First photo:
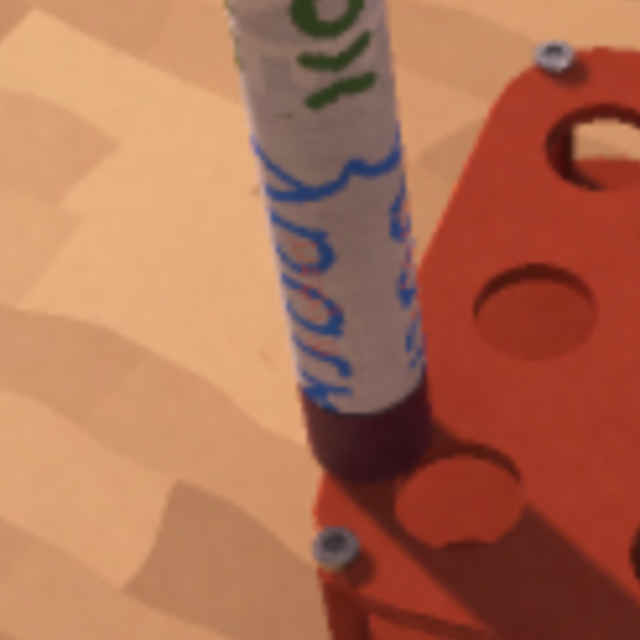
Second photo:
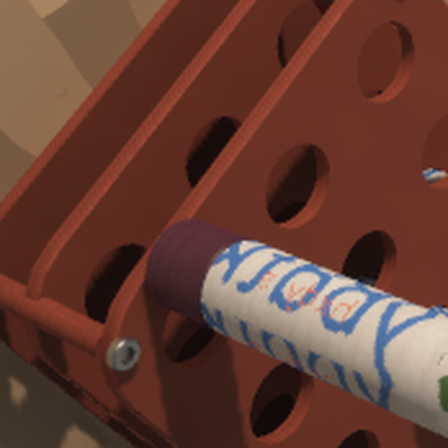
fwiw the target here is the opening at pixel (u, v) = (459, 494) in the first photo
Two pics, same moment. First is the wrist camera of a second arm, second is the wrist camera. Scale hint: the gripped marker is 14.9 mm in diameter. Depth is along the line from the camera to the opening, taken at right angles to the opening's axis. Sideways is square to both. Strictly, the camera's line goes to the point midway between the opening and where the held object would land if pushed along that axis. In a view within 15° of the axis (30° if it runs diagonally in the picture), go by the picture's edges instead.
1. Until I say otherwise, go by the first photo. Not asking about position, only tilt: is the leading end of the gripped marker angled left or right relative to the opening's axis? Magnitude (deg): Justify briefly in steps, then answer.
Leading end at (371, 436)
50 mm back along its center line: (327, 144)
If it were straight, that would be at (328, 145)
The difference has a component of 1.3 px left
At about 9.97 px/mm, that's 1.3 / 9.97 = 0.1 mm
Its rear end leans asin(0.1 / 50) = 0° that way
So: 0°
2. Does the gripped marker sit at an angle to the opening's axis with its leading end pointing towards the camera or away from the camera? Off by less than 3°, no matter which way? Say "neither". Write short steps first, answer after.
Leading end at (371, 436)
50 mm back along its center line: (327, 144)
If it were straight, that would be at (328, 145)
The difference has a component of 1.5 px away from the camera
At about 7.23 px/mm, that's 1.5 / 7.23 = 0.2 mm
Its rear end leans asin(0.2 / 50) = 0° that way
So: neither
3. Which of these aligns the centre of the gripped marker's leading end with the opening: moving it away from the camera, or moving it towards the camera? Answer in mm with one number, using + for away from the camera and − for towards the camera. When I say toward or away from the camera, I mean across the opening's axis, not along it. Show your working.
The first photo: leading end at (371, 436), opening at (459, 494)
The second photo: leading end at (179, 261), opening at (200, 323)
Let g be the gap along the axis, d the offset away from the first photo's camera, and s the offset to the right in the first photo
s ≈ -9.4 mm
In the first photo it looks 7.8 mm out along the axis: 0.57 g + 0.82 d + 0.03 s = 7.8
In the second photo it looks -7.8 mm out along the axis: 0.72 g - 0.15 d + 0.68 s = -7.8
Solving: g = 0.1 mm, d = 9.8 mm
So: -9.8
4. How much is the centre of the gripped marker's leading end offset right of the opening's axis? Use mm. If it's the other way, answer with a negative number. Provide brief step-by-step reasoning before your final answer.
Leading end at (371, 436), opening at (459, 494)
Gap along the axis ≈ 0.2 mm
Pushed straight in, it lands at (371, 437)
Its miss has a component of 80.5 px left
Scale that way ≈ 8.52 px/mm
Offset = 80.5 / 8.52 = 9.4 mm
So: -9.4
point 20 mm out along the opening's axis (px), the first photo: (449, 391)
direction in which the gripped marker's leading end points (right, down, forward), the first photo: [0.05, 0.56, 0.83]
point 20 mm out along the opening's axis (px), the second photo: (282, 361)
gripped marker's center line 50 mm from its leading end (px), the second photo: (404, 357)
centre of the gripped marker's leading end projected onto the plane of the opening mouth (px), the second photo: (178, 260)
